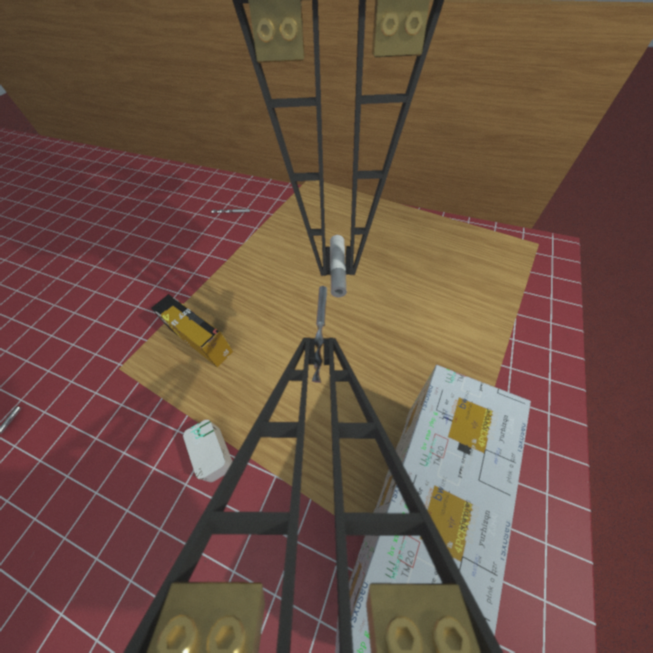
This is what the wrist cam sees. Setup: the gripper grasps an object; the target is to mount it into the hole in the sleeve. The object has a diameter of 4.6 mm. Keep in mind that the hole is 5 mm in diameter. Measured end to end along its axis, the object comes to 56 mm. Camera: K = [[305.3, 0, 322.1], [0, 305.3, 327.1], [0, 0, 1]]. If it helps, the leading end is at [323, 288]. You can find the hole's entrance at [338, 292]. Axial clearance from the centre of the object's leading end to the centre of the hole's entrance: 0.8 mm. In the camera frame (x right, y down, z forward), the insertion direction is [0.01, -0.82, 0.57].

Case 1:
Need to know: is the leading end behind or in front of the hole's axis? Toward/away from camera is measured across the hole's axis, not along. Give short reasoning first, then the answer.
Leading end at [323, 288], hole at [338, 292]
Gap along the axis ≈ 0.8 mm
Pushed straight in, it lands at [323, 286]
Its miss has a component of 5.5 px toward the viewer
Scale that way ≈ 1.21 px/mm
Offset = 5.5 / 1.21 = 4.5 mm
Answer: In front

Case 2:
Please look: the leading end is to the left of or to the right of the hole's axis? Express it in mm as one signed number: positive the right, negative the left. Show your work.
Leading end at [323, 288], hole at [338, 292]
Gap along the axis ≈ 0.8 mm
Pushed straight in, it lands at [323, 286]
Its miss has a component of 15.5 px to the left
Scale that way ≈ 1.79 px/mm
Offset = 15.5 / 1.79 = 8.7 mm
Answer: -8.7

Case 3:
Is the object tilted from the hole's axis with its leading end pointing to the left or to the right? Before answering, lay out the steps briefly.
Leading end at [323, 288]
50 mm back along its center line: [317, 369]
If it were straight, that would be at [322, 369]
The difference has a component of 4.9 px to the left
At about 2.19 px/mm, that's 4.9 / 2.19 = 2.2 mm
Its tail end leans asin(2.2 / 50) = 3° that way, so its leading end points to the right
Answer: Right

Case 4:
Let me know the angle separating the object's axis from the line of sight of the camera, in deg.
47

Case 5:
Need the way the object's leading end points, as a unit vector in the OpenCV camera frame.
[0.05, -0.81, 0.58]

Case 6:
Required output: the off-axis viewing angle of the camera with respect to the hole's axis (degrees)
49
